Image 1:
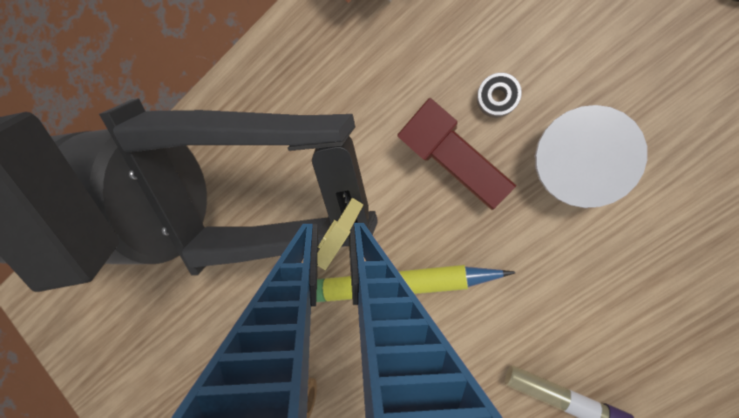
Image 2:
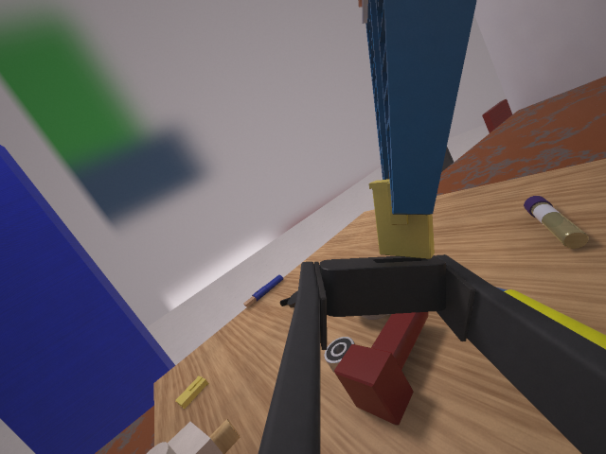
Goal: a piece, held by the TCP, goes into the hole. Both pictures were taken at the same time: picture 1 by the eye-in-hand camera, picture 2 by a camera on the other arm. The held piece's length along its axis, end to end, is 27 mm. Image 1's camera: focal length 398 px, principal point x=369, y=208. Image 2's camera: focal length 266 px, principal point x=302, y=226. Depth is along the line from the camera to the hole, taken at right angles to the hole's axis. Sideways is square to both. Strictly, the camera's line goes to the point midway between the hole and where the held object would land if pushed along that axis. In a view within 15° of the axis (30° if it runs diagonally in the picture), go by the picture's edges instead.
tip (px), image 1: x=348, y=216
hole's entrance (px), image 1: x=347, y=209
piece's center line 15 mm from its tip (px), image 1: x=338, y=233
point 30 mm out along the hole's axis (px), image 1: x=342, y=252
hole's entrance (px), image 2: x=399, y=259
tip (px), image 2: x=405, y=254
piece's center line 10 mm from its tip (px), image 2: x=403, y=227
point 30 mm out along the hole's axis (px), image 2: x=398, y=176
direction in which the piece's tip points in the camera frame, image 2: [0.17, 0.95, 0.25]
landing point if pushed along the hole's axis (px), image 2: x=406, y=259
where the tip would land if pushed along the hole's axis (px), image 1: x=348, y=214
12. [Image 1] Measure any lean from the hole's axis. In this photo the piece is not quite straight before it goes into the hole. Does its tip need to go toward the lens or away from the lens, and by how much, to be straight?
Toward the lens, 4.4°
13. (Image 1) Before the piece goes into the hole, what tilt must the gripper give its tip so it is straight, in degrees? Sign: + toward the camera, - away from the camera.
+4.4°
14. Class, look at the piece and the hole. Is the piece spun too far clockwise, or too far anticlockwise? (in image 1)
clockwise
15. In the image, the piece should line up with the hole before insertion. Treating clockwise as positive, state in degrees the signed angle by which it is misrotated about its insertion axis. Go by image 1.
+41.1°
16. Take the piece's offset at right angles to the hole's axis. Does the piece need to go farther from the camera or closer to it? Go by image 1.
Closer to the camera, by 2.2 mm.
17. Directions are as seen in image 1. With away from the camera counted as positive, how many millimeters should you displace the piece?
-2.2 mm
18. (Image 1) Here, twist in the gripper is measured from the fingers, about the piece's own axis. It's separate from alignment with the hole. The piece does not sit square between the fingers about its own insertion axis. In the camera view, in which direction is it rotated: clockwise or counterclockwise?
Clockwise
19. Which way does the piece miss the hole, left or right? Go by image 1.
right
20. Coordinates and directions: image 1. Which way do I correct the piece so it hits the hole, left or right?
left
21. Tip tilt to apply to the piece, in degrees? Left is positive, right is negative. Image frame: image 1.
+11.3°
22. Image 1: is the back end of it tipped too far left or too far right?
left
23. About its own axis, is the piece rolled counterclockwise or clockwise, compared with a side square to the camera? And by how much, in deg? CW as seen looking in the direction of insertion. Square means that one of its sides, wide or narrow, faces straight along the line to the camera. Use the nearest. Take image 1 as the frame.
2.4° clockwise
